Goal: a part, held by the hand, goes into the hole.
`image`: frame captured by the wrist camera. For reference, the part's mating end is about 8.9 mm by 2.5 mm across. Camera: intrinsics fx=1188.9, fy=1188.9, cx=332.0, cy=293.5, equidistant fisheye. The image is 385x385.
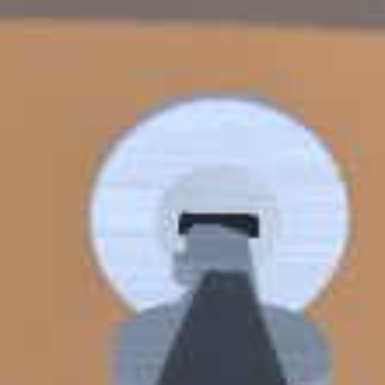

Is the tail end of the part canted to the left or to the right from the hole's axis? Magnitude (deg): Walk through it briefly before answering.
Tip at (206, 234)
10 mm back along its center line: (210, 269)
If it were straight, that would be at (206, 273)
The difference has a component of 3.5 px to the right
At about 9.31 px/mm, that's 3.5 / 9.31 = 0.4 mm
Its tail end leans asin(0.4 / 10) = 2° that way, so its tip points to the left
So: Right, 2°
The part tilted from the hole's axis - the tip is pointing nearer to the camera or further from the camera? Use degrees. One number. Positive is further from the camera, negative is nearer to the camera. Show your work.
If it were straight, the part would be seen about 24° from end-on
It's seen about 22° from end-on
Its tail end leans 24 - 22 = 2° nearer to the camera, so its tip points further from the camera
So: 2
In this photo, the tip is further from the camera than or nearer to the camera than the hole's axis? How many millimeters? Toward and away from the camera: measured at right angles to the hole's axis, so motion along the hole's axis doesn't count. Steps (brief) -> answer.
Tip at (206, 234), hole at (219, 224)
Gap along the axis ≈ 3.4 mm
Pushed straight in, it lands at (206, 222)
Its miss has a component of 2.1 px nearer to the camera
Scale that way ≈ 7.79 px/mm
Offset = 2.1 / 7.79 = 0.3 mm
So: Nearer, 0.3 mm
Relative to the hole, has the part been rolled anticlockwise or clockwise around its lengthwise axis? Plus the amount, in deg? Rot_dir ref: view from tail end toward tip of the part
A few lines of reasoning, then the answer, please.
Across its tip, its midline runs from (194, 234) to (218, 234)
Matched to the hole, that would run from (194, 234) to (218, 235)
So it's rolled about 1° anticlockwise
So: Anticlockwise, 1°
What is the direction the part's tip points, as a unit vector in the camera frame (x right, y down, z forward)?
[-0.14, -0.41, 0.90]
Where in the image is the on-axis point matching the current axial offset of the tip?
(219, 236)
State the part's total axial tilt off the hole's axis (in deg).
3°
